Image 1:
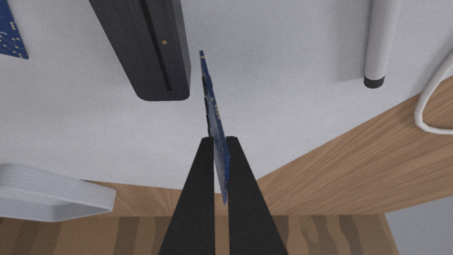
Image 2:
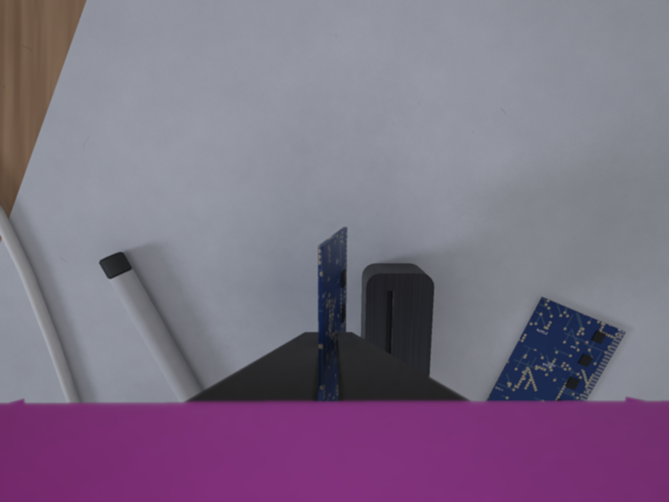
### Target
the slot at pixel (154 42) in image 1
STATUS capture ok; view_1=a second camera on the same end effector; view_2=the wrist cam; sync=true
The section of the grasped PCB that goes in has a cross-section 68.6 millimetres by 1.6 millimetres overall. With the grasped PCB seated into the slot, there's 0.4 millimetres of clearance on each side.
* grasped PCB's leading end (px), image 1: [206, 100]
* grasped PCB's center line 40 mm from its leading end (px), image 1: [221, 168]
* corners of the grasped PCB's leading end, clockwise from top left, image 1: [199, 52], [203, 52], [210, 130], [207, 131]
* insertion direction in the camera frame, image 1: [-0.04, -0.86, 0.51]
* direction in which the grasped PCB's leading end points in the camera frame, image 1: [-0.22, -0.84, 0.50]
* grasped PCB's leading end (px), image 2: [344, 306]
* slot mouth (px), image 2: [388, 363]
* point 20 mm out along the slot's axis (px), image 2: [396, 385]
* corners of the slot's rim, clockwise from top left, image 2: [388, 292], [393, 292], [388, 428], [383, 428]
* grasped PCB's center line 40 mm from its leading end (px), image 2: [326, 346]
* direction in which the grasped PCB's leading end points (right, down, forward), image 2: [0.18, -0.17, 0.97]
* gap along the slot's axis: 10 mm
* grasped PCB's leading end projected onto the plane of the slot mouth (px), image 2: [343, 299]
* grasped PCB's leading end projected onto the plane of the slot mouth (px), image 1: [206, 86]
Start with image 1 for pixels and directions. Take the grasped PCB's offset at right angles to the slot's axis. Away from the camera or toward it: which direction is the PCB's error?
Away from the camera.
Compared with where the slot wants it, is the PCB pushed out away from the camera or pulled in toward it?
Pushed out
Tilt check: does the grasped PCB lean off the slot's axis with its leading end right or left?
left
